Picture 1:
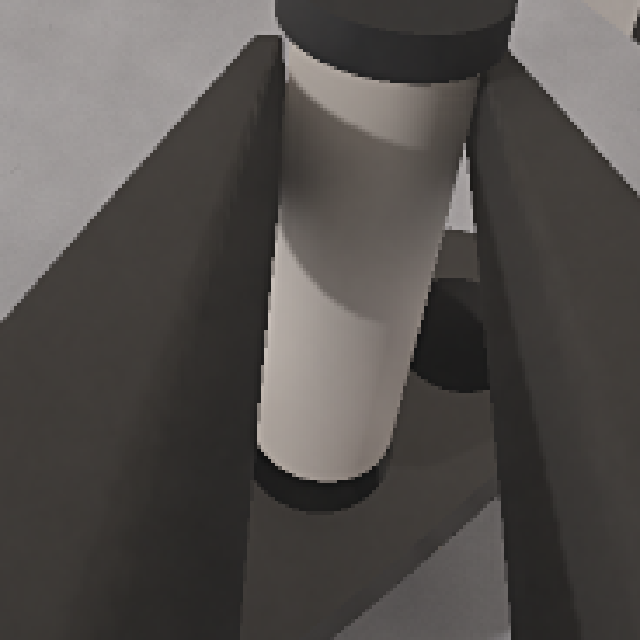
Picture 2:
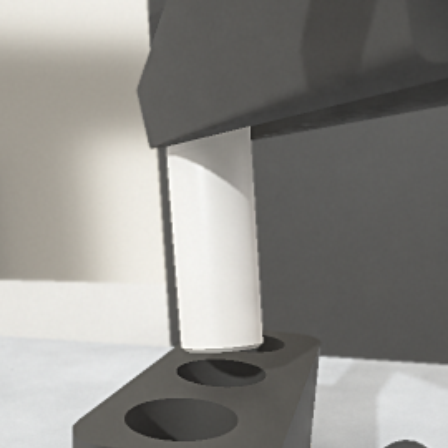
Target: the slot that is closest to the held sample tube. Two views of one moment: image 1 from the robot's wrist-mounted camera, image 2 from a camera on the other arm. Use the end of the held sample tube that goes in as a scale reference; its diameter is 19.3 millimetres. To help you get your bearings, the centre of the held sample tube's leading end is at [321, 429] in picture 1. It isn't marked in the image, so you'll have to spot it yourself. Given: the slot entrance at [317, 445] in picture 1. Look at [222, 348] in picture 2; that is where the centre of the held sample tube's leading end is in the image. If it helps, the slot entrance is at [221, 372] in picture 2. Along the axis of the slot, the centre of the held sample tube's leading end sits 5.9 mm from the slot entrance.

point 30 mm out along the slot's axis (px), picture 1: [341, 350]
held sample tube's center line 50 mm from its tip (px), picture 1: [369, 154]
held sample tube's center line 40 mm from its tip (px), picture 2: [210, 174]
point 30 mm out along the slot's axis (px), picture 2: [227, 245]
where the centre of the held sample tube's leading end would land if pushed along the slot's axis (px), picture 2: [221, 372]
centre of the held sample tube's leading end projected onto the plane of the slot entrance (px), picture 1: [317, 444]
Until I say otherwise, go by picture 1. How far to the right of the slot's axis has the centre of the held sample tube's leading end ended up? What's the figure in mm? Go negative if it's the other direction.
0.0
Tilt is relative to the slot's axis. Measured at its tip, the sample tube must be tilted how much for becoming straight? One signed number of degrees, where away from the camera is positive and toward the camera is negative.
+12°
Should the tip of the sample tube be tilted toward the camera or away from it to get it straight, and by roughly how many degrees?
Away from the camera, 12°
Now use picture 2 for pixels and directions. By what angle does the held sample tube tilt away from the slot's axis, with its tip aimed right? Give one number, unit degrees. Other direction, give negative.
7
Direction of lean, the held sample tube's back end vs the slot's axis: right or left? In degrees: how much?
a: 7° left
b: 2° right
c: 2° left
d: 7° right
a
